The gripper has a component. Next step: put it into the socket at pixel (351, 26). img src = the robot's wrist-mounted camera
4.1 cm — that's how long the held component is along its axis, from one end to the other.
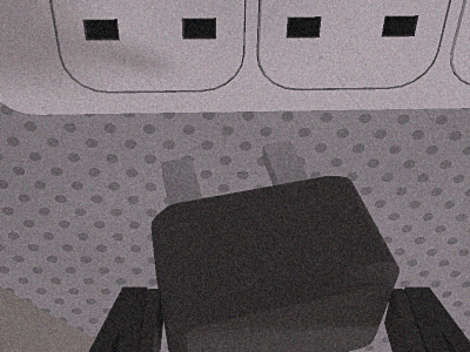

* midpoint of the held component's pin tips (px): x=226, y=156
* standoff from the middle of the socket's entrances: 20.6 mm
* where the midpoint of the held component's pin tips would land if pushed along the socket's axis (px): x=224, y=101
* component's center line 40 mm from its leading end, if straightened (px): x=235, y=324
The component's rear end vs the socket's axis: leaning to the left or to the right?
right
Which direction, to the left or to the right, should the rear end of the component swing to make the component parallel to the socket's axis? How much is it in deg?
left, 10°
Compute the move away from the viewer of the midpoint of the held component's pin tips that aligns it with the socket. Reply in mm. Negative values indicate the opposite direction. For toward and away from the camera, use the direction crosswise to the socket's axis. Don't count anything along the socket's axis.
-12.0
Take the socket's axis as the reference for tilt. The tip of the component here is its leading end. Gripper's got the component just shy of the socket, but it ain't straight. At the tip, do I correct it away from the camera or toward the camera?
Away
